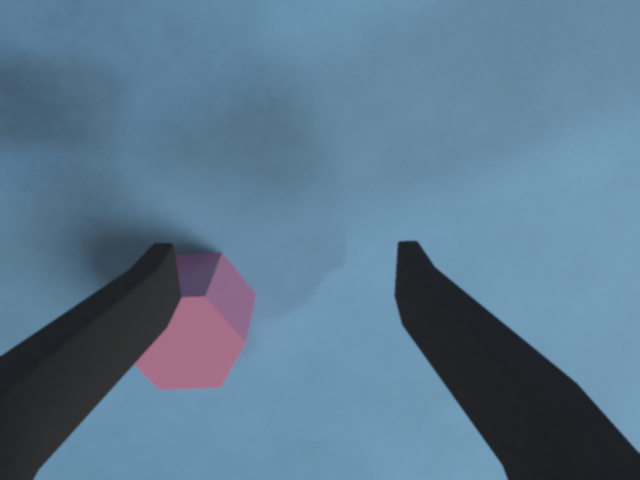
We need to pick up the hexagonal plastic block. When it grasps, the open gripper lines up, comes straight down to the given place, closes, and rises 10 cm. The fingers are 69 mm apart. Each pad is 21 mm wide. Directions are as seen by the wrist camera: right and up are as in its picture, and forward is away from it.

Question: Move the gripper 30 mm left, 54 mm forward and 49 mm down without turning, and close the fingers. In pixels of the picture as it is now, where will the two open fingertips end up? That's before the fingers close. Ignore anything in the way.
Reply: (144, 378) and (306, 376)

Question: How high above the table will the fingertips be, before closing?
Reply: 12 mm

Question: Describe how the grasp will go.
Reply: The fingers miss it, and close on air.

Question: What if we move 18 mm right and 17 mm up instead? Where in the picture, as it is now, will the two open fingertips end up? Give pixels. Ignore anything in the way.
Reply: (233, 217) and (451, 215)

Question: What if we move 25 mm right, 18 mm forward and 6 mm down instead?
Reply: (263, 287) and (458, 285)
